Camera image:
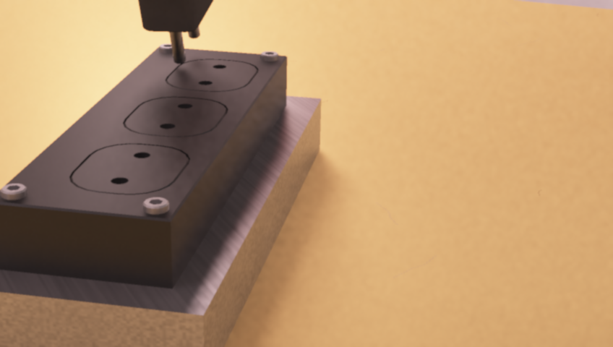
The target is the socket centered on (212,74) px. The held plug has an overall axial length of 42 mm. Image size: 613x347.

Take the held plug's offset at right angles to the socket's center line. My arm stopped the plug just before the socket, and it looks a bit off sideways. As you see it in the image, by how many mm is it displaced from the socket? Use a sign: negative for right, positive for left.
+8.7 mm
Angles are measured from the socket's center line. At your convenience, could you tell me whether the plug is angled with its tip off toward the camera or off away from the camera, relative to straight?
Away
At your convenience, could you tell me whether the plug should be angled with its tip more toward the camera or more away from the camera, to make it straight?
Toward
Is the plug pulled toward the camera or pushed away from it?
pushed
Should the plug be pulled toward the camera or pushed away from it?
pulled
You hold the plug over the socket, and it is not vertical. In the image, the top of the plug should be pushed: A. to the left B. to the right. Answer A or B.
B
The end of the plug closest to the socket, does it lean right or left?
It leans right.
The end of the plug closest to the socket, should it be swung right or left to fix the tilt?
It should be swung left.
